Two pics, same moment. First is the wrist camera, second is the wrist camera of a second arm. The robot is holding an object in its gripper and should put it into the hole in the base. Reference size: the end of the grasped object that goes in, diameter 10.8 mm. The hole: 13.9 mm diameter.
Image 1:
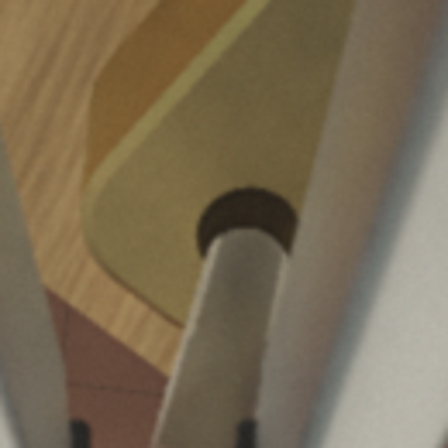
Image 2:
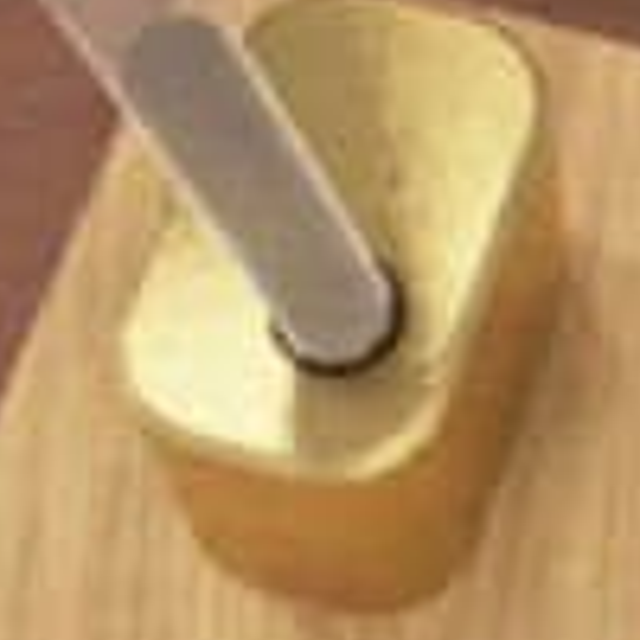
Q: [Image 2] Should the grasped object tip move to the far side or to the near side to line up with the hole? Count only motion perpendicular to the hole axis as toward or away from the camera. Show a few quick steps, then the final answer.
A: Image 2: leading end at [339, 315], hole at [337, 312]
Image 1: leading end at [247, 263], hole at [248, 235]
Let g be the gap along the axis, d the offset away from image 2's camera, and s the offset to the right in image 2
s ≈ 0.1 mm
In image 2 it looks -0.4 mm out along the axis: 0.47 g + 0.88 d = -0.4
In image 1 it looks 3.6 mm out along the axis: 0.44 g - 0.87 d + 0.2 s = 3.6
Solving: g = 3.5 mm, d = -2.3 mm
=> Far side
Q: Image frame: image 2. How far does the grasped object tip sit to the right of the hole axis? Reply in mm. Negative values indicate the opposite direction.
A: 0.1
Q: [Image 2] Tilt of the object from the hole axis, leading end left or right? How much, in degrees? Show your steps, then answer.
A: Leading end at [339, 315]
50 mm back along its center line: [157, 38]
If it were straight, that would be at [252, 22]
The difference has a component of 96.0 px left
At about 13.01 px/mm, that's 96.0 / 13.01 = 7.4 mm
Its tail end leans asin(7.4 / 50) = 9° that way, so its leading end points right
=> 9° right
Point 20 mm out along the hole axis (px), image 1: [255, 309]
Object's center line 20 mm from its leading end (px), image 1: [230, 333]
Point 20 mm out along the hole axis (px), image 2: [307, 210]
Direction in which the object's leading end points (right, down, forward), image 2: [0.14, 0.33, 0.93]
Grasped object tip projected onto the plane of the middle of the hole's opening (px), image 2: [344, 332]
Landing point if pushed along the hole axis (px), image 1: [246, 251]
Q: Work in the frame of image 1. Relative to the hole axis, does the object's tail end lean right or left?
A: Left
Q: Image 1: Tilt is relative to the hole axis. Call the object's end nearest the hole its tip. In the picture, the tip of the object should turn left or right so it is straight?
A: left
